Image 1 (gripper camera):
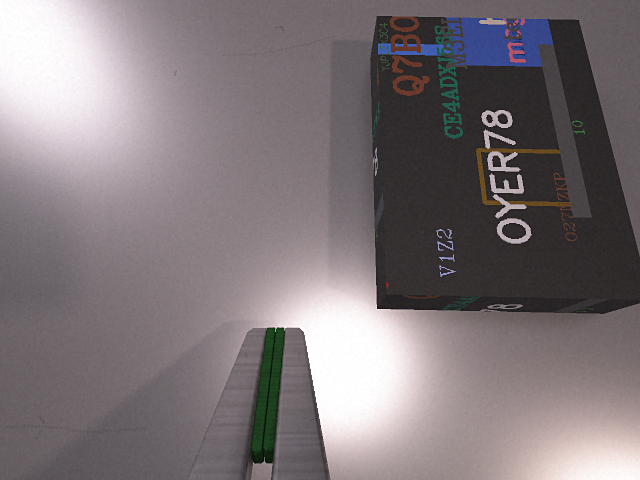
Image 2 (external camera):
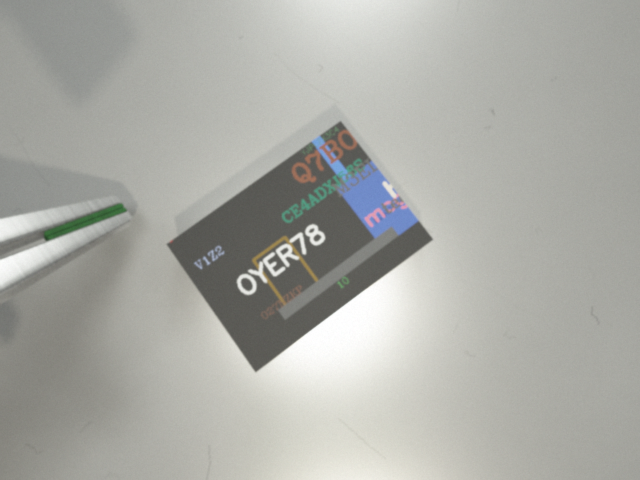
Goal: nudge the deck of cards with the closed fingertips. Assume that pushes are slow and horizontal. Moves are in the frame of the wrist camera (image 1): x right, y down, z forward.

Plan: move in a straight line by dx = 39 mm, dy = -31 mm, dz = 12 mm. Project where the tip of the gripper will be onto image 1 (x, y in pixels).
(423, 208)

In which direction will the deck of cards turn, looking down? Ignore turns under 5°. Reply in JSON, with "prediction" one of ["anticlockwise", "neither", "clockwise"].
{"prediction": "anticlockwise"}
